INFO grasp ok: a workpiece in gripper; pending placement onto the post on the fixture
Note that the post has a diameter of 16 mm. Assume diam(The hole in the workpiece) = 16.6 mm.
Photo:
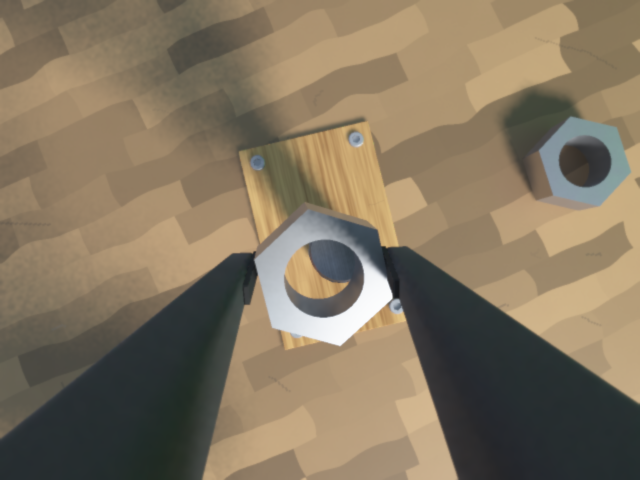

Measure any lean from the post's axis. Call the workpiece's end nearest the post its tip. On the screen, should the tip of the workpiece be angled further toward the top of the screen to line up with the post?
No
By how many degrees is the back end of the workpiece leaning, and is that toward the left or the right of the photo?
4.7°, toward the right.
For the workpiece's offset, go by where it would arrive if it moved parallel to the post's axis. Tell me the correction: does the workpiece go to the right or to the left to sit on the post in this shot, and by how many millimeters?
To the right, 5.2 millimeters
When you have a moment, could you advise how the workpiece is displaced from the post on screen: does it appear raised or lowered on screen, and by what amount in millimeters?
Lowered, 3.3 mm
